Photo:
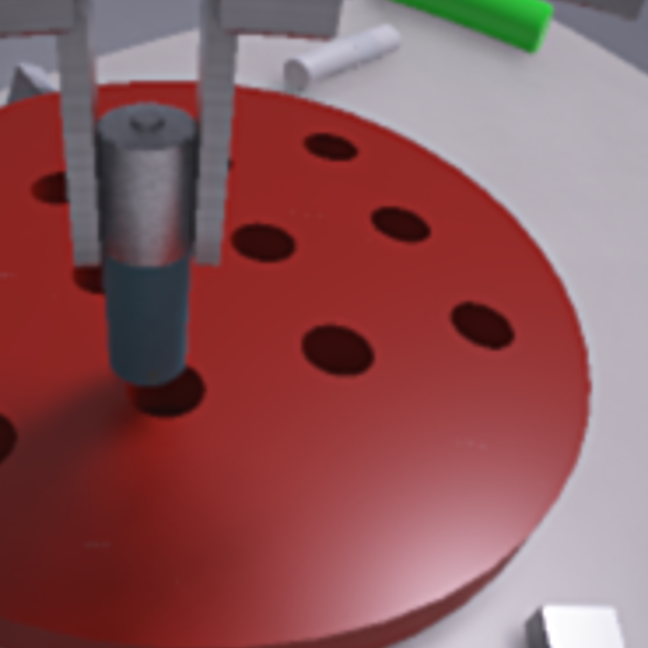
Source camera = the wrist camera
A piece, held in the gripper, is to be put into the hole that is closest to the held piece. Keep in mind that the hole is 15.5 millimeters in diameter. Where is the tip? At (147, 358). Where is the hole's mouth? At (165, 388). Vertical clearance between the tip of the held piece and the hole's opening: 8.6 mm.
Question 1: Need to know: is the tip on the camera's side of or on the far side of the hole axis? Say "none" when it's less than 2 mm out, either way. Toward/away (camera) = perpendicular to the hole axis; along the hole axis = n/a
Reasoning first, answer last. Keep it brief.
Tip at (147, 358), hole at (165, 388)
Gap along the axis ≈ 8.6 mm
Pushed straight in, it lands at (147, 389)
Its miss has a component of 1.6 px towards the camera
Scale that way ≈ 3.79 px/mm
Offset = 1.6 / 3.79 = 0.4 mm
Answer: none
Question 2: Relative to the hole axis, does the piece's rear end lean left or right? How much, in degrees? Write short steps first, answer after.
Tip at (147, 358)
50 mm back along its center line: (147, 124)
If it were straight, that would be at (147, 124)
The difference has a component of 0.0 px right
At about 7.22 px/mm, that's 0.0 / 7.22 = 0.0 mm
Its rear end leans asin(0.0 / 50) = 0° that way
Answer: 0°
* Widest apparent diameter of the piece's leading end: 78 px
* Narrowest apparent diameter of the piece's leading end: 54 px
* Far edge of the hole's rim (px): (165, 359)
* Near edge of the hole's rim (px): (165, 418)
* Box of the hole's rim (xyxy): [125, 360, 205, 418]
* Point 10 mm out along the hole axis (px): (166, 352)
